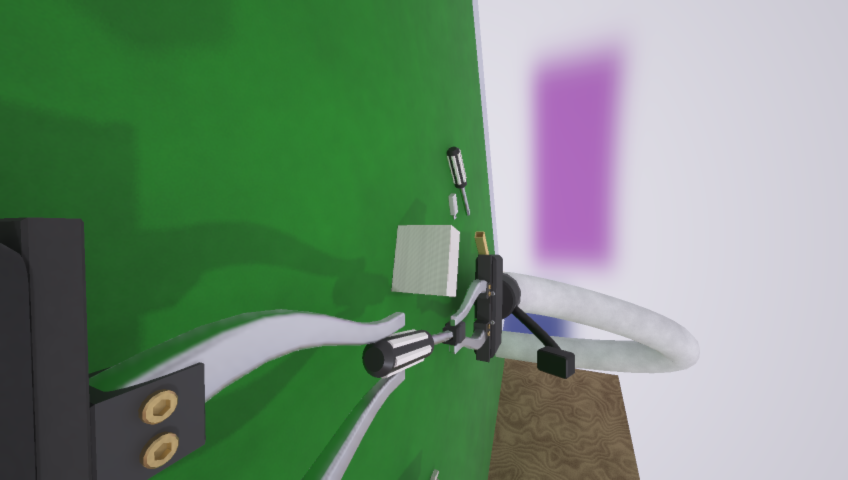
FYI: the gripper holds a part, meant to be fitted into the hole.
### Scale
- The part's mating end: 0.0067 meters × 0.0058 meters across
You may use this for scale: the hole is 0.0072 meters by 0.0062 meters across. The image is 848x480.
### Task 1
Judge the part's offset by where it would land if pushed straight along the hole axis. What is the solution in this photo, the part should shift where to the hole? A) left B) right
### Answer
A

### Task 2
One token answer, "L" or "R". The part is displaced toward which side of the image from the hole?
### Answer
R

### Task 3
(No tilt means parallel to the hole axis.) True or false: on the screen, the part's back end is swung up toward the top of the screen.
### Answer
True

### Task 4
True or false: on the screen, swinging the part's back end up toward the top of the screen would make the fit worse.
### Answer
True

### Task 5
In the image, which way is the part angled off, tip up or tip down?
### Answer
Tip down

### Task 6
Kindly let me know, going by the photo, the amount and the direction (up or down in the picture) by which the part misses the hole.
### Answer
Up, 6 mm

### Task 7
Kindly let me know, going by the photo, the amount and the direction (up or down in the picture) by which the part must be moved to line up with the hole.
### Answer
Down, 6 mm
